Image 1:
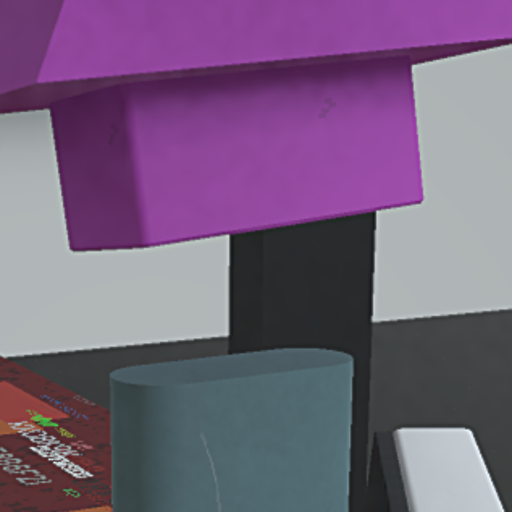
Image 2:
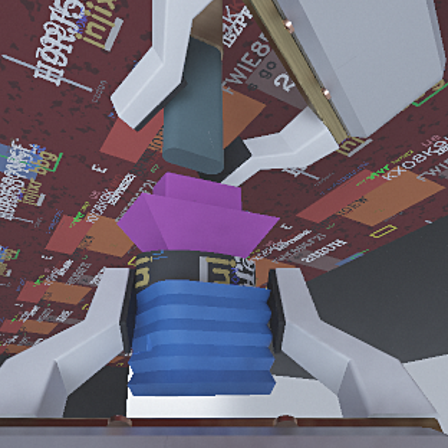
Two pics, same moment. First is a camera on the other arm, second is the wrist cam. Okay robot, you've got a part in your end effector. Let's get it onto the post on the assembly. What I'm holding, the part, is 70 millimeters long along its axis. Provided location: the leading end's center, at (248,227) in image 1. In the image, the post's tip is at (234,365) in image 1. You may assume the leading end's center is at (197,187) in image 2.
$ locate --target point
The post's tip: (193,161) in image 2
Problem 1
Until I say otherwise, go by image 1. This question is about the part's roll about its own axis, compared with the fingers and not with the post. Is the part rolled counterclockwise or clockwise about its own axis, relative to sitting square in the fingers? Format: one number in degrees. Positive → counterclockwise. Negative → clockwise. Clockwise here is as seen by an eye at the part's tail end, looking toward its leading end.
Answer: -26

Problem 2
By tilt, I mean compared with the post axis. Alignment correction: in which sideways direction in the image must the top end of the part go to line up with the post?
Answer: Right

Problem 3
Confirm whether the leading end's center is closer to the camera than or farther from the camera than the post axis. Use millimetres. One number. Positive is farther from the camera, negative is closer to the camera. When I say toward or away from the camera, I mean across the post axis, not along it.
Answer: -2.2

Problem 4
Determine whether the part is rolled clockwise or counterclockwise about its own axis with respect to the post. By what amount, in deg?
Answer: counterclockwise, 1 degree

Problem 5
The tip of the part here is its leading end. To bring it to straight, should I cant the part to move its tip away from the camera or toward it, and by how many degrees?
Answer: Tip away from the camera, 4°

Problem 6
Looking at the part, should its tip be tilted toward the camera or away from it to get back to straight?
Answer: away
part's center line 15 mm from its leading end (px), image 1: (227,45)
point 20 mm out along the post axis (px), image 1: (236,134)
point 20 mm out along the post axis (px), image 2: (193,209)
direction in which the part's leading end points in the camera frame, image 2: [-0.01, -0.97, 0.23]
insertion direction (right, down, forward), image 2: [0.00, -0.93, 0.37]
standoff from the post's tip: 12.4 mm
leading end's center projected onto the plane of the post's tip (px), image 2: (197,158)
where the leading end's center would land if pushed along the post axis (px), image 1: (246,370)

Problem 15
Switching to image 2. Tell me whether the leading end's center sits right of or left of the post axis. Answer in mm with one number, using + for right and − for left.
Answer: 1.3

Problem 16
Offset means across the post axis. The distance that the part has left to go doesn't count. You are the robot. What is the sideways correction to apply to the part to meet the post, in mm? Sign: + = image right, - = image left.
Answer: -1.3 mm

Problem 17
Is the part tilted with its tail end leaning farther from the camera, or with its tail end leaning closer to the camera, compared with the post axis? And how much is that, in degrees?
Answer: farther, 8 degrees

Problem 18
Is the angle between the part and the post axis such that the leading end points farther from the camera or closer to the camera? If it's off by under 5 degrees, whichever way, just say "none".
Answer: closer
